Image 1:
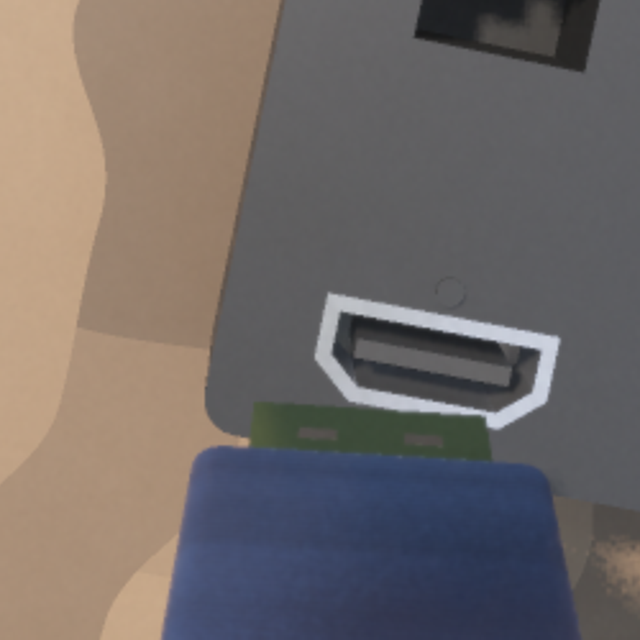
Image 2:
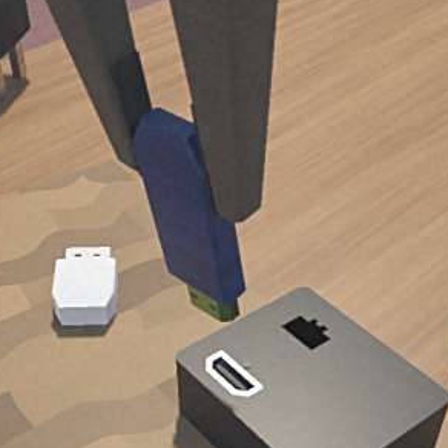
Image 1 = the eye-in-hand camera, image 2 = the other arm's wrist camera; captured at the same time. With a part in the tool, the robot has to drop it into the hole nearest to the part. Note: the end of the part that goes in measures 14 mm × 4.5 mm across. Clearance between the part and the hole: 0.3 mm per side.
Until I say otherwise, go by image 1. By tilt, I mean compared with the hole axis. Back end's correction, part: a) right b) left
a
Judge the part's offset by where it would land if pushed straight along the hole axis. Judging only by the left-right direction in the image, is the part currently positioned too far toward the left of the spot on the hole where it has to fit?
Yes
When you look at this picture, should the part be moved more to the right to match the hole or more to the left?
right
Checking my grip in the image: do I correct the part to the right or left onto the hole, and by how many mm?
Right, 5.7 mm
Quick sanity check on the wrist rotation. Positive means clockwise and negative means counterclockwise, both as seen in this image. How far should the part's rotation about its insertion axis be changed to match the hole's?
8°
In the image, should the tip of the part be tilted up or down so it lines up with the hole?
down
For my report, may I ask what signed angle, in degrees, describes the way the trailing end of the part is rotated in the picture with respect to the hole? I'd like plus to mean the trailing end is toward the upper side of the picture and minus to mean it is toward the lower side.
-10°
